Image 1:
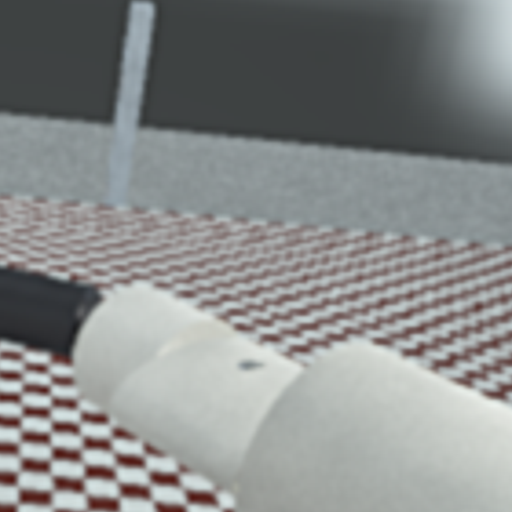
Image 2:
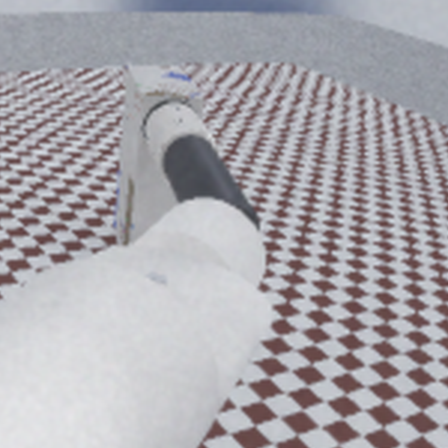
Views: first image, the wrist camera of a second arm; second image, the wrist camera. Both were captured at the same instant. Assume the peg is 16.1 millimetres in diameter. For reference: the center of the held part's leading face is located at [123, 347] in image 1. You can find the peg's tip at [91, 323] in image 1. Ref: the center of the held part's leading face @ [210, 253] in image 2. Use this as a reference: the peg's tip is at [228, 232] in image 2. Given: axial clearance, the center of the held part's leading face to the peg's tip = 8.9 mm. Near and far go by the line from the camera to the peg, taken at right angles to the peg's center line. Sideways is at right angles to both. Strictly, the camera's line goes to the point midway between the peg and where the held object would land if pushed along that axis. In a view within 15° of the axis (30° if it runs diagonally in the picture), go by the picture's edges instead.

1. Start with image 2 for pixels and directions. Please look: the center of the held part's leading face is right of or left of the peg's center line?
left
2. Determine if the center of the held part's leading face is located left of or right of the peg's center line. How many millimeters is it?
6 mm left
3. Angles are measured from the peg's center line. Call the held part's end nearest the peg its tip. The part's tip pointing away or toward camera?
away
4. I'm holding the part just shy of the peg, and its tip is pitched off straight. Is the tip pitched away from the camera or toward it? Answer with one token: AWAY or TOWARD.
AWAY
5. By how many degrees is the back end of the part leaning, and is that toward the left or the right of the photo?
27°, toward the left.
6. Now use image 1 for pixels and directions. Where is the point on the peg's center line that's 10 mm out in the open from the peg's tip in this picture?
[137, 334]
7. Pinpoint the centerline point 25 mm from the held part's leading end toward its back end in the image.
[213, 395]
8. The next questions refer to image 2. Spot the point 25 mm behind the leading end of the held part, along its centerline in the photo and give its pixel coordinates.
[166, 303]
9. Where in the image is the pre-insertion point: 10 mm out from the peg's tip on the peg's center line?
[238, 252]
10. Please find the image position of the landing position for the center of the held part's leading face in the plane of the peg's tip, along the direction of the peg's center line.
[202, 235]
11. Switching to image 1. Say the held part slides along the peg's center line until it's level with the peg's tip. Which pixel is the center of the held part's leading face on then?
[80, 337]
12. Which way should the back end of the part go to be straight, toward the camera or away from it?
Away from the camera, by 30°.
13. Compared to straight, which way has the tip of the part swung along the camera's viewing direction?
Away from the camera
